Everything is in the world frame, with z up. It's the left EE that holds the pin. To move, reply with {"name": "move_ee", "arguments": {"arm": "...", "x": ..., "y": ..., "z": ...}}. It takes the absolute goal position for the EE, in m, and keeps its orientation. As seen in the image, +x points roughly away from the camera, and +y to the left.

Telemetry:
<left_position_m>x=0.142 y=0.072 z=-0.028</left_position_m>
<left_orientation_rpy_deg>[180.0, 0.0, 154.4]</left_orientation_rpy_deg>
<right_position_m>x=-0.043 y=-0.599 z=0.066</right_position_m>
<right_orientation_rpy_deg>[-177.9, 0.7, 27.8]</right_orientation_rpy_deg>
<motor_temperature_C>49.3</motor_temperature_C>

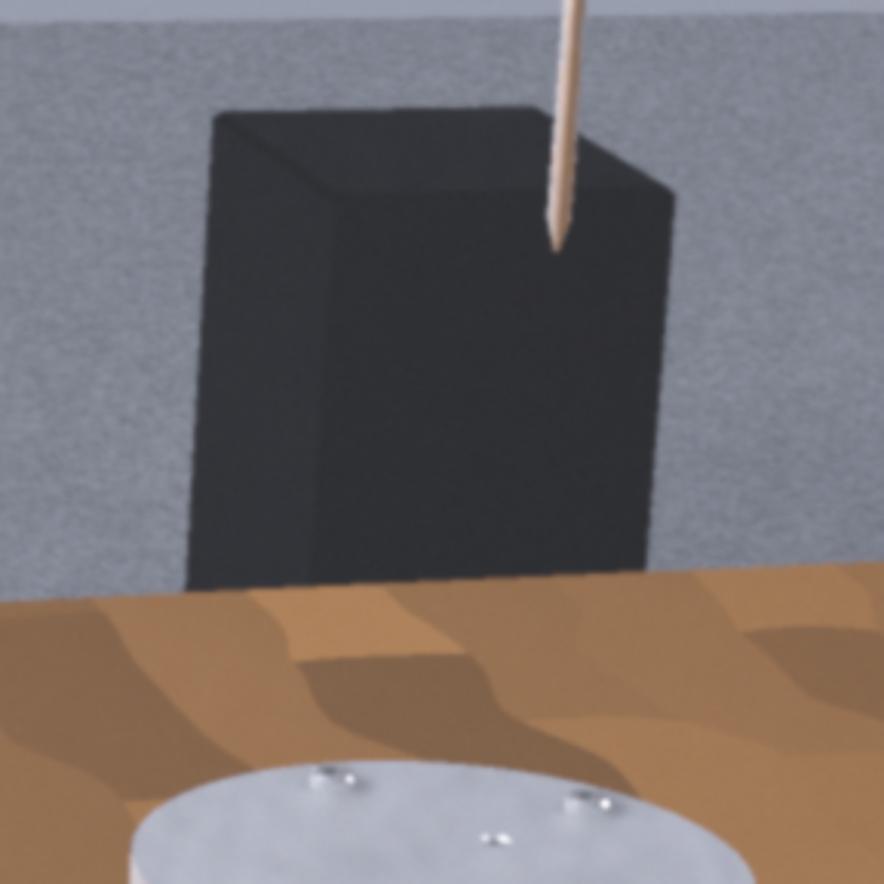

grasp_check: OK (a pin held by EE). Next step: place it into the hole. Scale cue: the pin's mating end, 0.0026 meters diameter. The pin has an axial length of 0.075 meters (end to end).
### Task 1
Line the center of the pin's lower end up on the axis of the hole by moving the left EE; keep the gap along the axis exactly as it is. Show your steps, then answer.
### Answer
Now at x=0.142 y=0.072 z=-0.028
Move by x=-0.001 y=0.002 z=0.000
x: 0.142 - 0.001 = 0.141
y: 0.072 + 0.002 = 0.074
z: -0.028 + 0.000 = -0.028
Final answer: {"name": "move_ee", "arguments": {"arm": "left", "x": 0.141, "y": 0.074, "z": -0.028}}
